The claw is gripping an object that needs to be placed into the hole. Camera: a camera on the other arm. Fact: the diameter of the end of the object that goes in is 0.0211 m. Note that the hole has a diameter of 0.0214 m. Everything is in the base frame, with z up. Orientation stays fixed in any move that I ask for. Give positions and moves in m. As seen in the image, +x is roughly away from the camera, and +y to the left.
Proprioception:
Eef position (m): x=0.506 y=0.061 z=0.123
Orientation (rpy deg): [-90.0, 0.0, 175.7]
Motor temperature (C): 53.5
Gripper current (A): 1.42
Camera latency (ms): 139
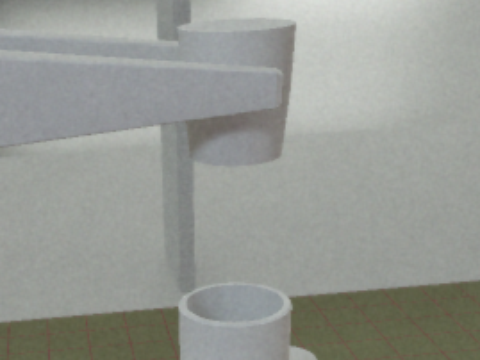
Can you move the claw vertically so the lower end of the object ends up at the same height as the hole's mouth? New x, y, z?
x=0.506 y=0.061 z=0.091

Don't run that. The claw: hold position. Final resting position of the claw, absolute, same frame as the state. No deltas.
x=0.506 y=0.061 z=0.123
